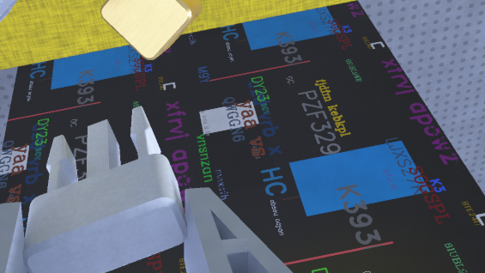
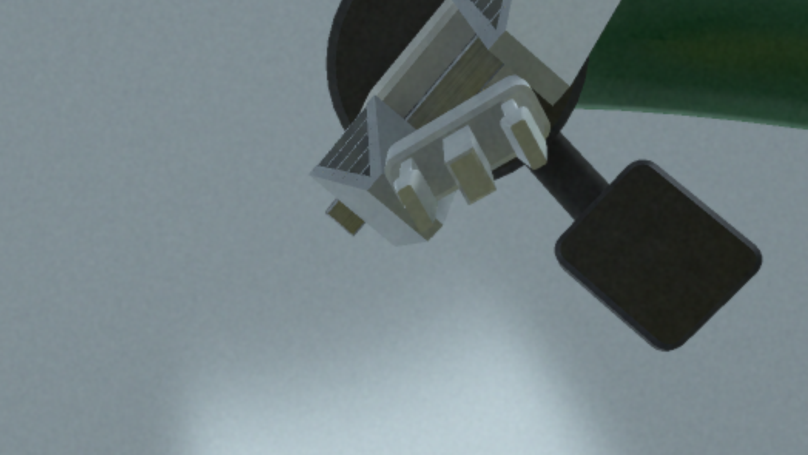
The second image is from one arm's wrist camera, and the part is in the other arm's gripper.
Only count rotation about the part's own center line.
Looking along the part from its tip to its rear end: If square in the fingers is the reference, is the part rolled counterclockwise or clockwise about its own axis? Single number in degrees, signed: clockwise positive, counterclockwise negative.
19
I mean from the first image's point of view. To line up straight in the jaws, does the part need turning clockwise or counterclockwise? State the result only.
clockwise
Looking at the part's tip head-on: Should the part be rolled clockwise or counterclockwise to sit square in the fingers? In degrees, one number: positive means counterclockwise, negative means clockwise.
19
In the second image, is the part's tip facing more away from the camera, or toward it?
toward
